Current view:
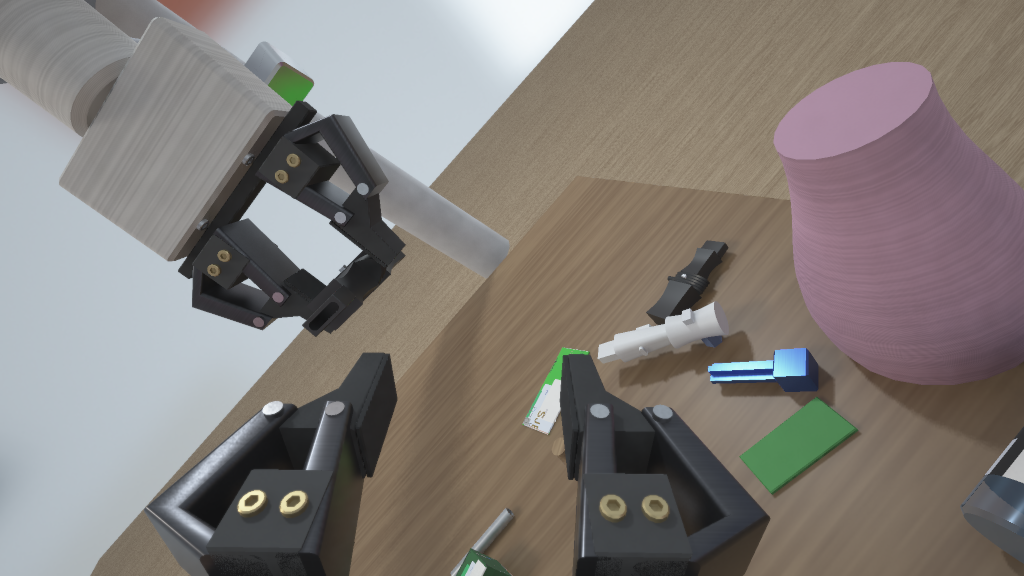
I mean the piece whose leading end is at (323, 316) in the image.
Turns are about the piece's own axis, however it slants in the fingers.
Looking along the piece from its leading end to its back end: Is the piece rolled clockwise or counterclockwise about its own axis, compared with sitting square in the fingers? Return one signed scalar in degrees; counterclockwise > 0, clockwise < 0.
-5
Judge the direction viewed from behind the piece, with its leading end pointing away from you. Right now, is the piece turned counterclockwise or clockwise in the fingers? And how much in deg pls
counterclockwise, 5 degrees
